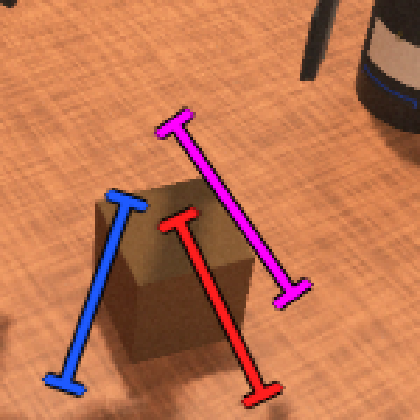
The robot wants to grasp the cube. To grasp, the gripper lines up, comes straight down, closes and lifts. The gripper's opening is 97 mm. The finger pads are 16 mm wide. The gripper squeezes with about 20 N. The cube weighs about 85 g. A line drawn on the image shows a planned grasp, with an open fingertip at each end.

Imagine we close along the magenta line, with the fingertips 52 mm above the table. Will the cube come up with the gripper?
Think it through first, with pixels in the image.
Open fingertips: (174, 123) and (292, 293)
Way in: clear.
Between the pads: nothing. They close 6 mm short of it.
Answer: No.
